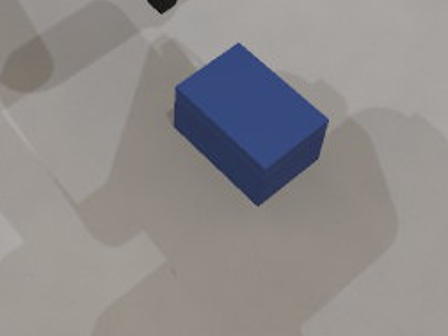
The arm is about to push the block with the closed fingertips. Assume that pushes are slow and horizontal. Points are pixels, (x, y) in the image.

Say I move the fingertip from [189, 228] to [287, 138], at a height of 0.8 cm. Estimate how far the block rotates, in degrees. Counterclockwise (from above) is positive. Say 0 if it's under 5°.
50
